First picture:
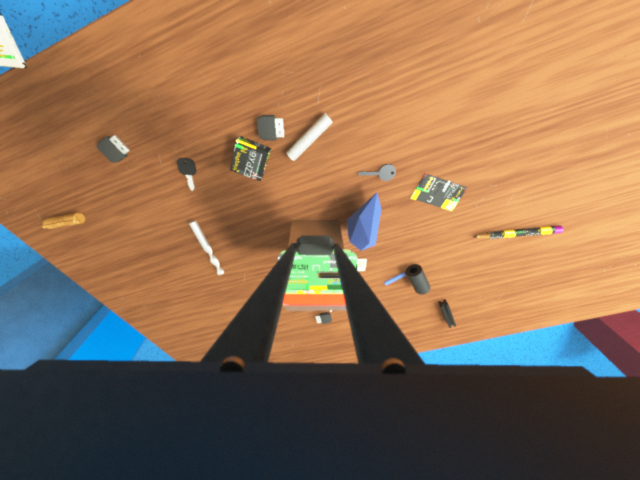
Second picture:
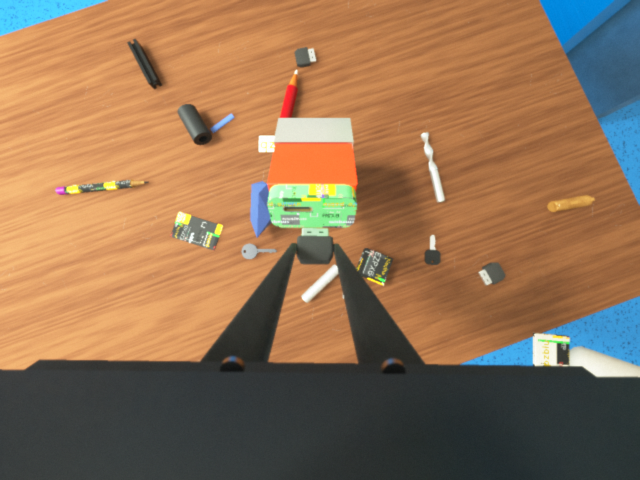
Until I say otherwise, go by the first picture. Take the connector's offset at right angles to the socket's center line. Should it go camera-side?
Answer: Yes.

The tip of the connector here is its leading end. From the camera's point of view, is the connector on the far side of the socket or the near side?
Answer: The far side

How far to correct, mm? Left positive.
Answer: -15.0 mm

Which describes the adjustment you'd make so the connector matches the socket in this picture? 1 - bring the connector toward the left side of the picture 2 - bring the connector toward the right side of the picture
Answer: 2
